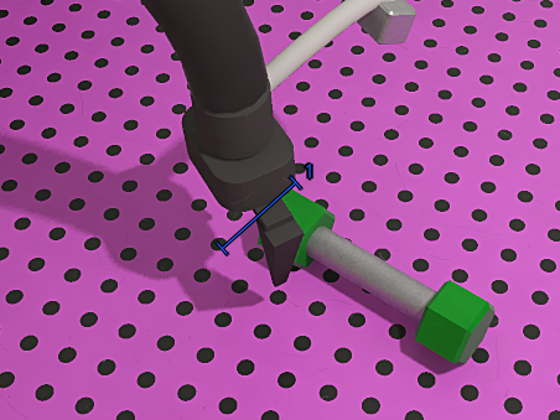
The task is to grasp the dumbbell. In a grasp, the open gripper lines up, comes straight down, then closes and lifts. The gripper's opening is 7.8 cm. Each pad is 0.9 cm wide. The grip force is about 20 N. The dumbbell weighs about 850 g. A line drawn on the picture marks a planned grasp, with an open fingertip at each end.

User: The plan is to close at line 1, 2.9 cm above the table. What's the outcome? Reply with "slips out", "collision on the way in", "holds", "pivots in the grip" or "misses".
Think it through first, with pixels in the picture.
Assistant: Open fingertips: [222, 248] and [295, 182]
Way in: clear.
Between the pads: nothing. They close 0.3 cm to the side of it.
Answer: misses
